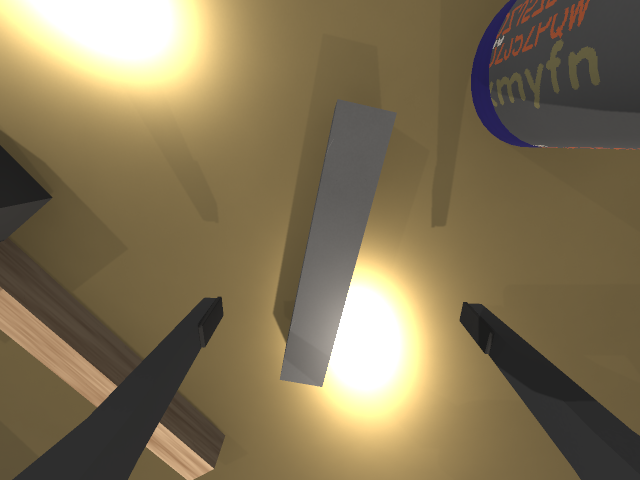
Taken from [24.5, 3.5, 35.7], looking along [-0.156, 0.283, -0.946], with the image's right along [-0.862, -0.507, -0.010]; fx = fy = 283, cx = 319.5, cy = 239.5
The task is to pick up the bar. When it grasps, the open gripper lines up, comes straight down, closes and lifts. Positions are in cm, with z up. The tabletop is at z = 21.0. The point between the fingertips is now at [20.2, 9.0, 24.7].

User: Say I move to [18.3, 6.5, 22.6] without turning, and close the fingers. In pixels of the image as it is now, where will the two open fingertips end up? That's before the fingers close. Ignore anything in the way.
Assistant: [292, 262] and [504, 266]

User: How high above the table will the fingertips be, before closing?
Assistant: 1.6 cm

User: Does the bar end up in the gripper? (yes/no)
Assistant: yes
